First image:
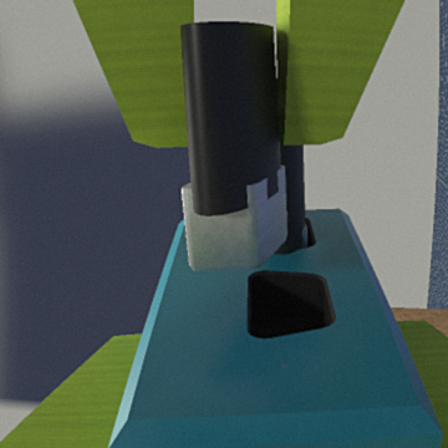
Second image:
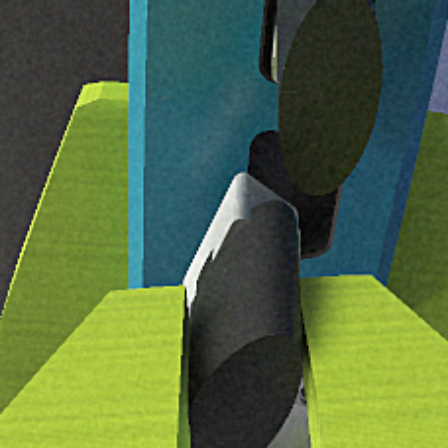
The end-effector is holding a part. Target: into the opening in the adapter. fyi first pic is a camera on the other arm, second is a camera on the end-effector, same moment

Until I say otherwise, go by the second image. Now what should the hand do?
Tilt the part's back end 4° away from the camera, pivoting on its tip. Turn it 19° counterclockwise, as seen from its back end. Move the part 6.5 mm right. Then slide it straight in.
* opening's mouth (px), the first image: [289, 299]
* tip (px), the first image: [244, 250]
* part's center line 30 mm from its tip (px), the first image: [231, 44]
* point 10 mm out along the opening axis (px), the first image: [287, 239]
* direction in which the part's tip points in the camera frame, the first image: [0.05, 0.87, 0.49]
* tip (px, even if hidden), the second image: [243, 239]
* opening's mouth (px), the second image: [292, 203]
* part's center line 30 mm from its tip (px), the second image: [236, 399]
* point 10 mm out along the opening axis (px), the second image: [292, 247]
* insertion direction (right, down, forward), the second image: [0.04, -0.71, 0.70]
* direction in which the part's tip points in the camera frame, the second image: [0.03, -0.66, 0.75]
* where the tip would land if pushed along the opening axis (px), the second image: [245, 201]
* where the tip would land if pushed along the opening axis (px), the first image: [247, 302]
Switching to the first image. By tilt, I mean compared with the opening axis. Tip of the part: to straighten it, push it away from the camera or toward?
Away
